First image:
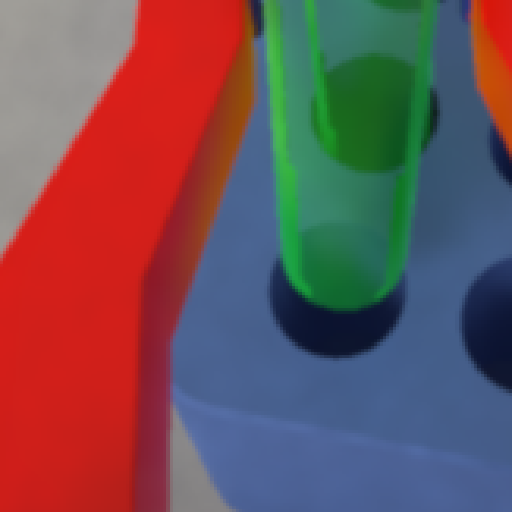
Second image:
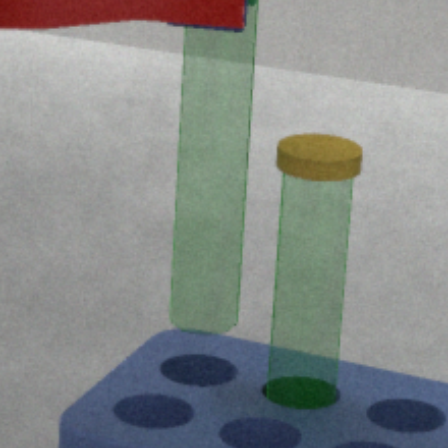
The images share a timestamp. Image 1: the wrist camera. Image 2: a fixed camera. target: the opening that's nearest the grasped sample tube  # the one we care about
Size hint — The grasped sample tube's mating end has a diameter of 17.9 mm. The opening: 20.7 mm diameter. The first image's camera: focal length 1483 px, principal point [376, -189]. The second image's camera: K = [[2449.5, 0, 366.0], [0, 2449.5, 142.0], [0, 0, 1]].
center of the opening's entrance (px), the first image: [337, 288]
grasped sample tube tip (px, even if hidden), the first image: [344, 248]
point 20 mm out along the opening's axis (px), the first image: [331, 240]
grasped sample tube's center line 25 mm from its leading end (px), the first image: [346, 178]
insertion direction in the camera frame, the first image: [0.02, 0.59, 0.81]
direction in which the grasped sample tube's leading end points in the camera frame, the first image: [-0.03, 0.60, 0.80]
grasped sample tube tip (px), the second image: [203, 321]
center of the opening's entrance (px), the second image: [198, 370]
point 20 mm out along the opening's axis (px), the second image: [203, 299]
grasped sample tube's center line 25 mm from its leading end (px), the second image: [208, 234]
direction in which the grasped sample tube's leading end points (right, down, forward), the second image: [-0.08, 0.93, 0.36]
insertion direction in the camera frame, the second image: [-0.08, 0.95, 0.32]
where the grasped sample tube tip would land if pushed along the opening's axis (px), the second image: [200, 372]
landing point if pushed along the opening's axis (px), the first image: [348, 283]
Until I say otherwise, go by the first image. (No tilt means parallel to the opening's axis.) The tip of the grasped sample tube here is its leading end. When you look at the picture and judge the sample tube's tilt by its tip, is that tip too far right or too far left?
The tip is too far left.
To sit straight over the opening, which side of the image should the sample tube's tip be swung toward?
Right
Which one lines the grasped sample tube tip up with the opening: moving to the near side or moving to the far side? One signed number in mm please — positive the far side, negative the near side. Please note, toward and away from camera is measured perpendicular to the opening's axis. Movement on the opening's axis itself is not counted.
-0.5
